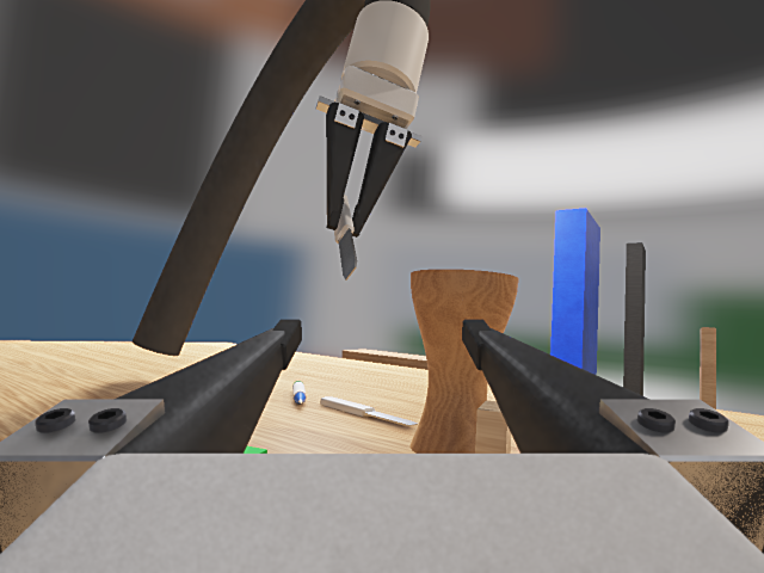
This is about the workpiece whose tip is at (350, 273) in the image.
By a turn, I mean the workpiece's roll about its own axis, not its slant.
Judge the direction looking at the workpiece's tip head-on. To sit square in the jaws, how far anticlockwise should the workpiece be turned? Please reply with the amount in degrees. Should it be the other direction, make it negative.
+15
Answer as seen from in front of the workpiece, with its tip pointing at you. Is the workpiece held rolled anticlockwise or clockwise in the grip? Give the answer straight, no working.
clockwise
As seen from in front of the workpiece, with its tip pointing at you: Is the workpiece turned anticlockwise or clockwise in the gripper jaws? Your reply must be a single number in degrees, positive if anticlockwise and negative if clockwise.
-15
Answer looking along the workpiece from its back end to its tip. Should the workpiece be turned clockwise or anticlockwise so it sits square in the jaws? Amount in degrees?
clockwise, 15°
